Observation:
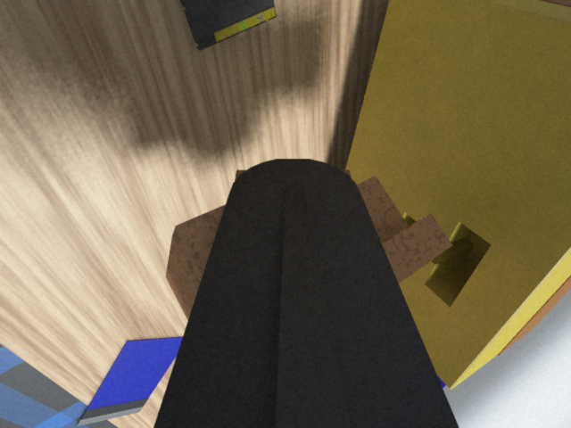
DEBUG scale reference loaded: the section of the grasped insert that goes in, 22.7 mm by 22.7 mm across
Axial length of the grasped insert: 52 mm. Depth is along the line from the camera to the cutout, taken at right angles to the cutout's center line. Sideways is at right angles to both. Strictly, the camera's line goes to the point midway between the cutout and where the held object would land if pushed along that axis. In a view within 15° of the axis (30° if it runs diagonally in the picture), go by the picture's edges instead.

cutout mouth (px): (432, 248)
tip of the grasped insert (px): (393, 219)
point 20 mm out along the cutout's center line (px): (378, 273)
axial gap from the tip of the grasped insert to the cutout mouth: 12.1 mm
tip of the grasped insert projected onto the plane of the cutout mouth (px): (425, 207)
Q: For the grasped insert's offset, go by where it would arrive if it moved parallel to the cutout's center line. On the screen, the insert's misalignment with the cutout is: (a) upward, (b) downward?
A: (a) upward
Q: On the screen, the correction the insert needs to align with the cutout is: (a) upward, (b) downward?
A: (b) downward
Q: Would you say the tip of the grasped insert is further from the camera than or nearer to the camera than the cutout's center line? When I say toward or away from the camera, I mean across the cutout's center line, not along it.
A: nearer
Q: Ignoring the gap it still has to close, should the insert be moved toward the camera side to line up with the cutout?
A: No
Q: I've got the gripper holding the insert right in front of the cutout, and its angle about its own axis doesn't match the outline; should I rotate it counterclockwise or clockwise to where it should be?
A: Rotate it 30° counterclockwise.
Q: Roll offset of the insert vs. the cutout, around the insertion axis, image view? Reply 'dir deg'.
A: cw 30
